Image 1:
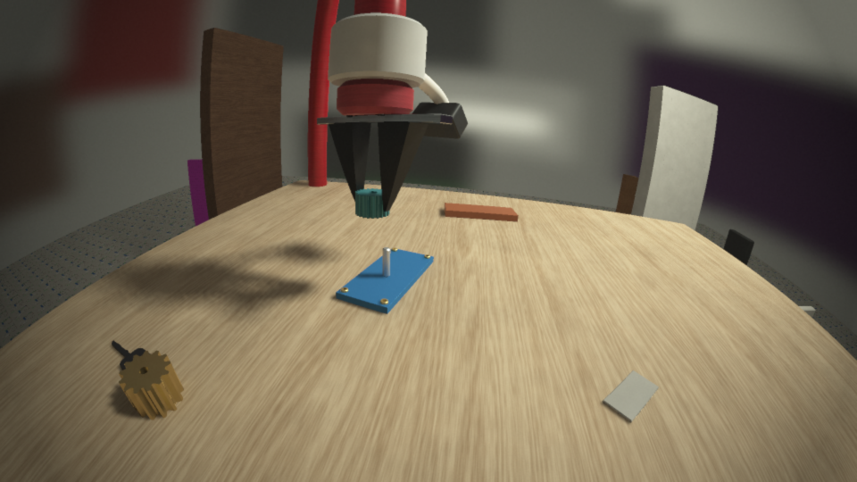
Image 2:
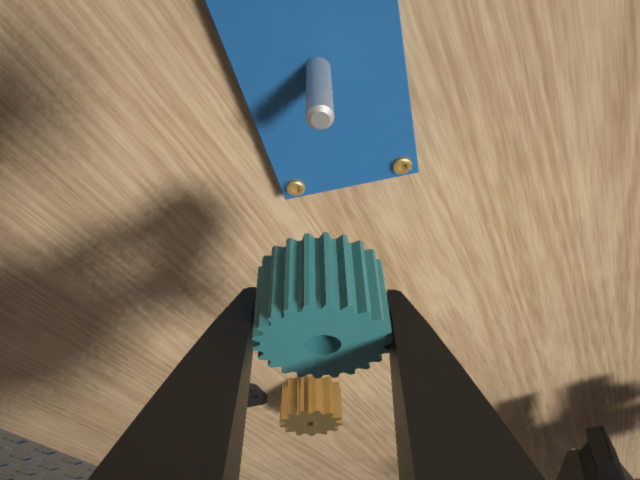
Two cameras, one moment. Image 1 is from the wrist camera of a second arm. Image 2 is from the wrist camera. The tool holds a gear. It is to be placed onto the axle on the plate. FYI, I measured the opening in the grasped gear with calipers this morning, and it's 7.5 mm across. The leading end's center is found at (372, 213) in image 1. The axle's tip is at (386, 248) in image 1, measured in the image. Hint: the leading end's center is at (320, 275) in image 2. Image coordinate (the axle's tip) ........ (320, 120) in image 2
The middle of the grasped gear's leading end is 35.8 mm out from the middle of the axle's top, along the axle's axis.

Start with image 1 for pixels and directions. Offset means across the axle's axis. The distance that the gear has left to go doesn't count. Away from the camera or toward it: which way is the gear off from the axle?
toward

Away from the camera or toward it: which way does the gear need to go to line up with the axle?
away

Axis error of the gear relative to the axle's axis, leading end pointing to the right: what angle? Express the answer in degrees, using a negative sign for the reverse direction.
+0.1
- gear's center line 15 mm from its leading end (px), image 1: (372, 195)
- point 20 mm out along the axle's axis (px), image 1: (386, 226)
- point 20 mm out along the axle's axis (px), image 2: (322, 170)
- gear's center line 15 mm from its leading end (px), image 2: (322, 333)
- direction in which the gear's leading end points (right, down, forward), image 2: [-0.02, -0.73, 0.69]
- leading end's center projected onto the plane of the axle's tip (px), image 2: (317, 175)
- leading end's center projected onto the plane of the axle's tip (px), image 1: (372, 253)
